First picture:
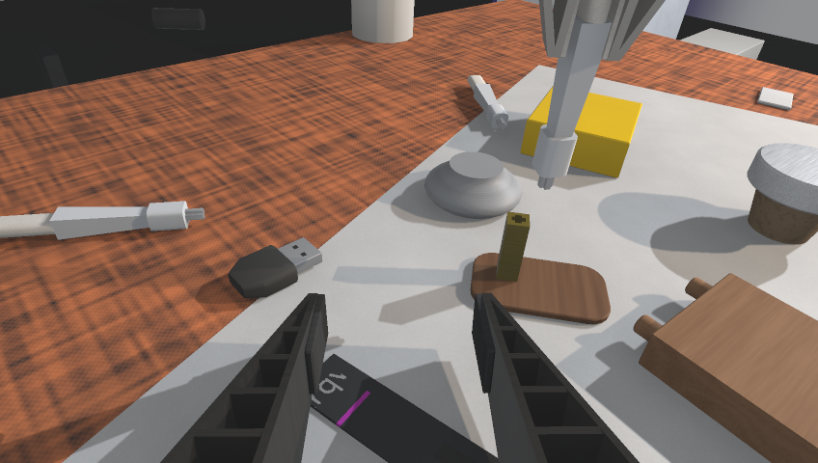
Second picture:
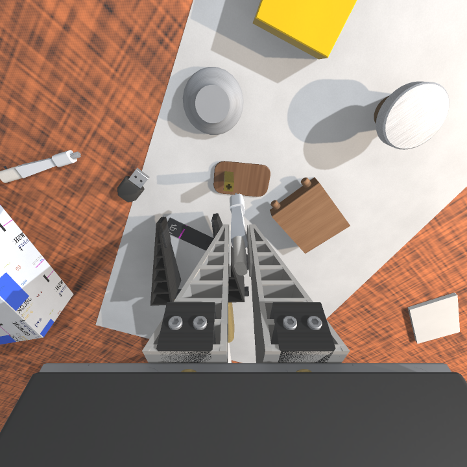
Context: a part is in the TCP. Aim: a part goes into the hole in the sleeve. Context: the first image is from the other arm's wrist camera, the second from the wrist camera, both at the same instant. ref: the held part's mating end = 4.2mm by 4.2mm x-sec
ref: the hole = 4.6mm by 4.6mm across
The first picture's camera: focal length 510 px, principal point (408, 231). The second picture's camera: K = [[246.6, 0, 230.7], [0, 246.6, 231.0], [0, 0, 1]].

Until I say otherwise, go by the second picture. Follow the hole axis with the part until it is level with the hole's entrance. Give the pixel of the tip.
(236, 187)
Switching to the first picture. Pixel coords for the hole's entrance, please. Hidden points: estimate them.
(518, 219)
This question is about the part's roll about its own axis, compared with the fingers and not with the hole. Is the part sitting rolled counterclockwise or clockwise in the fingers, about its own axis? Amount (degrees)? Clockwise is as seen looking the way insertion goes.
Unclear from this view: somewhere between 2° clockwise and 31° counterclockwise. I'd look again from closer, or from another side.
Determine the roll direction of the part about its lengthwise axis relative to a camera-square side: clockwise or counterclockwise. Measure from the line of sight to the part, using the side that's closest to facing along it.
Counterclockwise
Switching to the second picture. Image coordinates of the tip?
(236, 195)
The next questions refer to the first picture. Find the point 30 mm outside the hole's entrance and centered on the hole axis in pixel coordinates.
(536, 136)
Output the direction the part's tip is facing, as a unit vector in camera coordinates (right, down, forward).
[-0.04, 0.75, 0.67]
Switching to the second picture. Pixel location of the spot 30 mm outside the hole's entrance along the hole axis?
(229, 204)
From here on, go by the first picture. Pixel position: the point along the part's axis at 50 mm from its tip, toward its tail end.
(587, 24)
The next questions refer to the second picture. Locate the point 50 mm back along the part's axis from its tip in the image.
(239, 240)
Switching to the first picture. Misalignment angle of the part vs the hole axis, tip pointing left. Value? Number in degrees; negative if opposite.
1
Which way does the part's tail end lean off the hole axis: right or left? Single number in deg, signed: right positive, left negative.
1
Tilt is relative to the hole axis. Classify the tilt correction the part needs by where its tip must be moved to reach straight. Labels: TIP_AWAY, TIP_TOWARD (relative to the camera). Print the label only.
TIP_TOWARD
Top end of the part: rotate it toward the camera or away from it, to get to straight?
Away
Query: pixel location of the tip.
(544, 185)
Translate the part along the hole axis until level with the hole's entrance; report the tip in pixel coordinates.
(535, 221)
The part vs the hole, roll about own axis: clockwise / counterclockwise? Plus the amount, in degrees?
Hard to tell from this view: somewhere between 9° counterclockwise and 42° counterclockwise. A closer look or another angle would help.
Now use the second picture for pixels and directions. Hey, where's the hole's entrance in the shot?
(228, 186)
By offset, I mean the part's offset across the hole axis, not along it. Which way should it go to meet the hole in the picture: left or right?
Left
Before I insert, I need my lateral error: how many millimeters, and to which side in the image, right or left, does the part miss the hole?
6 mm, right
